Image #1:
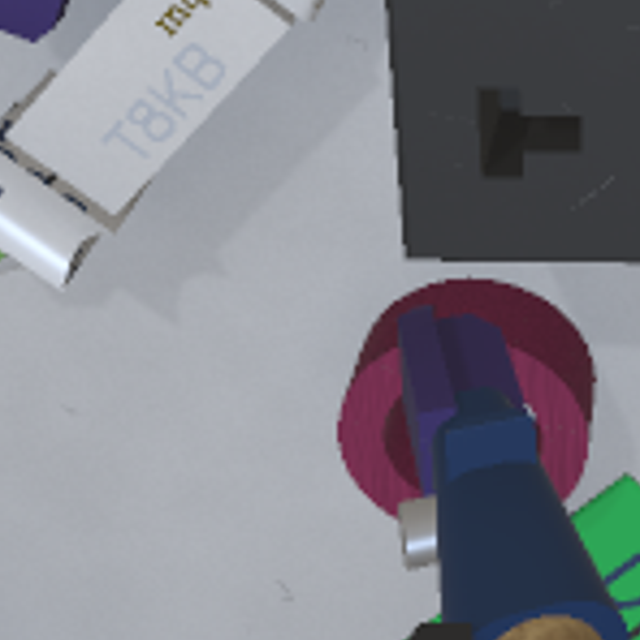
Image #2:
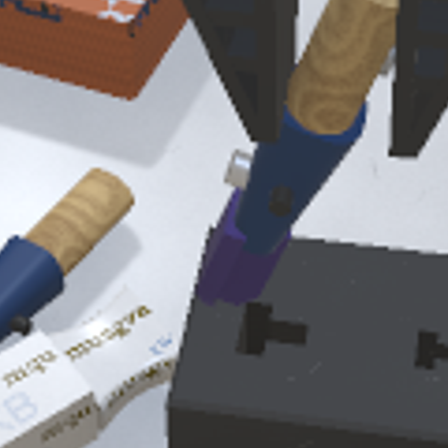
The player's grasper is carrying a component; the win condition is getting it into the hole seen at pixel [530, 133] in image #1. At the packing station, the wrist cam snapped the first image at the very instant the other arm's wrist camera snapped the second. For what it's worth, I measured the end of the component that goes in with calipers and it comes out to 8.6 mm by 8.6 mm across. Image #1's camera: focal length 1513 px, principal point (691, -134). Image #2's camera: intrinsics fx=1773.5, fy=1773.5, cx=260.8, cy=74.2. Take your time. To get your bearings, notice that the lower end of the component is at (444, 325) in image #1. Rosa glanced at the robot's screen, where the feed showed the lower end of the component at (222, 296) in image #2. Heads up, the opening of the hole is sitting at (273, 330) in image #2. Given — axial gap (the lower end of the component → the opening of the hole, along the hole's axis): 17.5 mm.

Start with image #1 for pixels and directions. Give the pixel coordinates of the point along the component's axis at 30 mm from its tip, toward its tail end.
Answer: (510, 573)

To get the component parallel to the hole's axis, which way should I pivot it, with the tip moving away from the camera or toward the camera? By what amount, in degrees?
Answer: Toward, 6°

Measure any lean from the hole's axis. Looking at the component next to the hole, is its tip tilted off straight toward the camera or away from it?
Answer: Its tip is tilted off away from the camera.

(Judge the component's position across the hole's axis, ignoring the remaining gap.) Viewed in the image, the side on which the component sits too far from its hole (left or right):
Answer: Left

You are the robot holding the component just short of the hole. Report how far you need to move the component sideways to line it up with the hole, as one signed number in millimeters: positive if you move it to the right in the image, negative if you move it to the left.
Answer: +3.2 mm

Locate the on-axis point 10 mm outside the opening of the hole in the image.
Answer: (516, 189)

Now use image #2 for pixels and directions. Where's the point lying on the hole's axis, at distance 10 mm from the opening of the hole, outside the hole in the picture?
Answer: (273, 286)

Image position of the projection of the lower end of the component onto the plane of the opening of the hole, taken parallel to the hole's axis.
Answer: (224, 375)

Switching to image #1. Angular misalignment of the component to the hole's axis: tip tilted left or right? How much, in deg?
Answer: Left, 18°

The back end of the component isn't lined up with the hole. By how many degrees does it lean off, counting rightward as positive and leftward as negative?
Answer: +18°

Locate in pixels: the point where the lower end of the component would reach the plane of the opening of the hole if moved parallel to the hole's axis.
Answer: (475, 214)

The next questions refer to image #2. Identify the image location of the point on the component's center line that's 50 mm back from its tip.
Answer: (350, 44)

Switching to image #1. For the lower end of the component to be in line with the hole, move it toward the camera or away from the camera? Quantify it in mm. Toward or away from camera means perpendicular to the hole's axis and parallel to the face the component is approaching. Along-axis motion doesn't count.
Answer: Toward, 10.3 mm

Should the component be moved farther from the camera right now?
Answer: No

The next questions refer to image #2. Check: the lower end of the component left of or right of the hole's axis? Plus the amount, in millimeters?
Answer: Left, 7.2 mm

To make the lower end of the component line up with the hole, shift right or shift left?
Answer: Right
